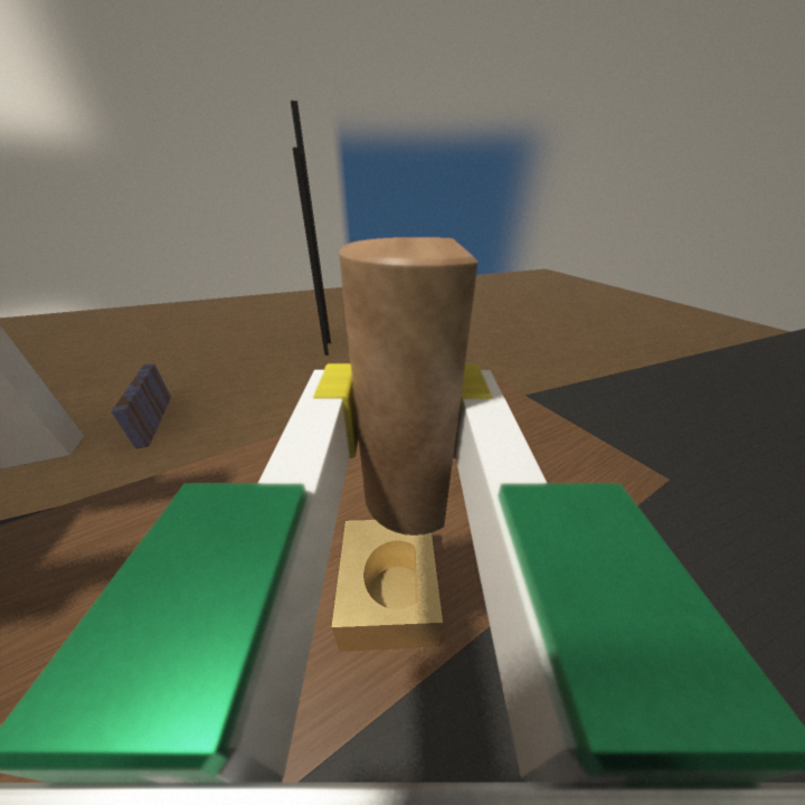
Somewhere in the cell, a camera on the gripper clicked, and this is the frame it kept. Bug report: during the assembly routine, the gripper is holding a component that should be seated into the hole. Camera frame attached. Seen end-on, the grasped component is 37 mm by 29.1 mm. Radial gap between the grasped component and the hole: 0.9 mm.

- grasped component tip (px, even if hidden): [412, 493]
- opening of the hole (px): [397, 571]
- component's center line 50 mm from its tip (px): [415, 381]
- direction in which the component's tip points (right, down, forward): [0.00, 0.83, 0.56]
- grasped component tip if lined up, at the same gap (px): [395, 468]
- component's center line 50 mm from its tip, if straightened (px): [415, 381]
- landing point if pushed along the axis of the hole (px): [409, 596]
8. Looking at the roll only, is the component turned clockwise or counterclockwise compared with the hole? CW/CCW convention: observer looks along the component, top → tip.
clockwise
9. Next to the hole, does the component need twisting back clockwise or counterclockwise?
counterclockwise
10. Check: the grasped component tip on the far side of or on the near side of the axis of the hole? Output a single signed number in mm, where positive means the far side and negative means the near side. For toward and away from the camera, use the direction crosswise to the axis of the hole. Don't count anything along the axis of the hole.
-13
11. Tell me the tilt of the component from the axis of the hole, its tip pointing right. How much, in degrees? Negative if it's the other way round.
0
